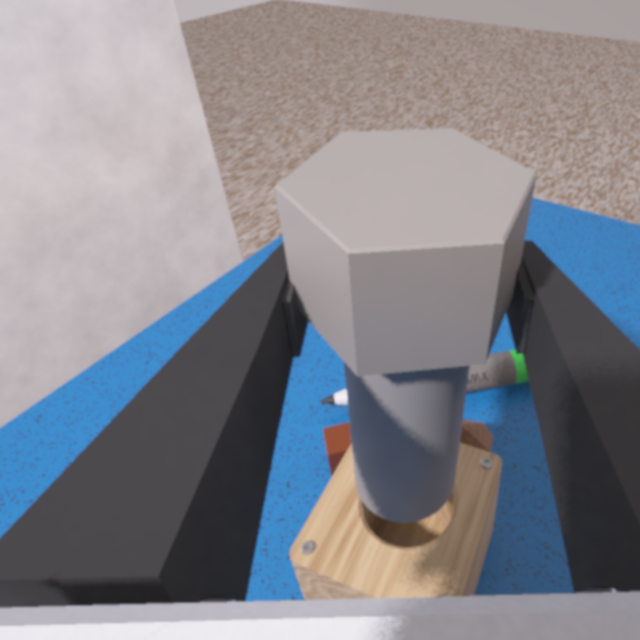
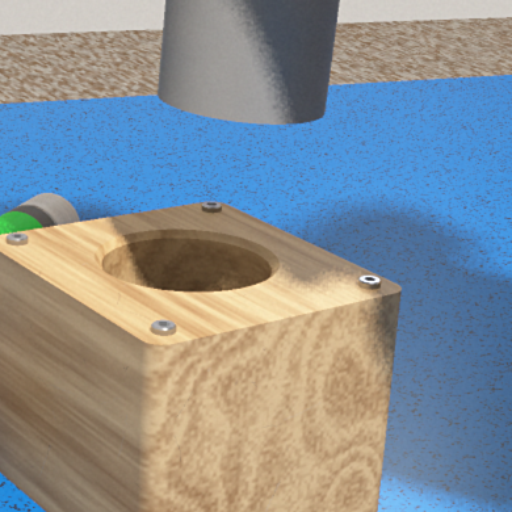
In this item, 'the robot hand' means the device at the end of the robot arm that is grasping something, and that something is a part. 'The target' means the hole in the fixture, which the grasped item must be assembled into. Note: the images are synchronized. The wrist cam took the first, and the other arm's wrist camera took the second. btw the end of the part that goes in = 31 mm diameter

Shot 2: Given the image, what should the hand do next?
Tilt the part's upper end 3.0° left, pivoting on its bottom. Move the part 8.8 mm left and 5.4 mm to the far side. Then slide it straight in.
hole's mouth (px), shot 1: [408, 498]
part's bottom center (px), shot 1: [405, 472]
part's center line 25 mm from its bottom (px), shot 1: [406, 425]
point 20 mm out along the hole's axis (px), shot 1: [406, 466]
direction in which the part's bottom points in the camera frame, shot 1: [-0.03, 0.77, 0.63]
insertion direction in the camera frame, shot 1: [0.01, 0.80, 0.60]
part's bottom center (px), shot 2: [241, 102]
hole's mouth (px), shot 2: [187, 258]
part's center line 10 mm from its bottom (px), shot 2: [247, 48]
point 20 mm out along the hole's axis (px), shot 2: [191, 159]
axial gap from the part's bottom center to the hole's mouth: 32.9 mm
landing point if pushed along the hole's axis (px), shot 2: [232, 270]
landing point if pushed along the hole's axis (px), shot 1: [408, 526]

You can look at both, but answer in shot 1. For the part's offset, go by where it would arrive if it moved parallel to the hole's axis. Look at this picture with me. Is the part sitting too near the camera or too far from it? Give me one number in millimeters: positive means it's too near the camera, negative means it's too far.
+10.3 mm

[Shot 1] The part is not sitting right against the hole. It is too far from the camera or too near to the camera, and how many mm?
Too near to the camera, by 10.3 mm.
